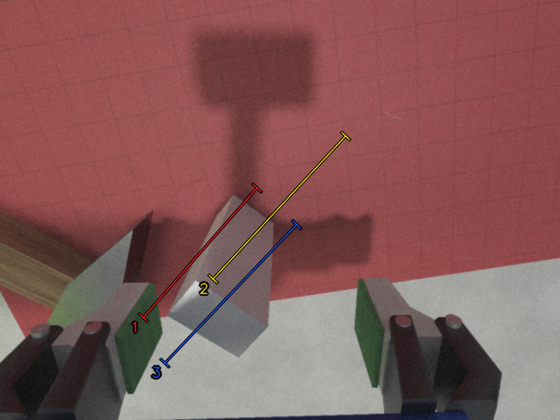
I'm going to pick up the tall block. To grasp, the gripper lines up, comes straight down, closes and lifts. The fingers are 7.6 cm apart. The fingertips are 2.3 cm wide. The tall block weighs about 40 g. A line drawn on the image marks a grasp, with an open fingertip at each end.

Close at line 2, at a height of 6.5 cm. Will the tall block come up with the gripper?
No.
